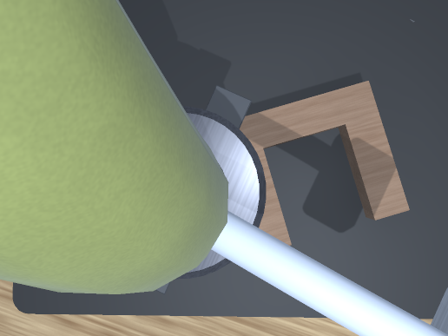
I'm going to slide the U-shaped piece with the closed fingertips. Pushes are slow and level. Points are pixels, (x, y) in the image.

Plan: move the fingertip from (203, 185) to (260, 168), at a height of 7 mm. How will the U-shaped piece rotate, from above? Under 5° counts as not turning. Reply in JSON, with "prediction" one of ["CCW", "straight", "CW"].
{"prediction": "straight"}
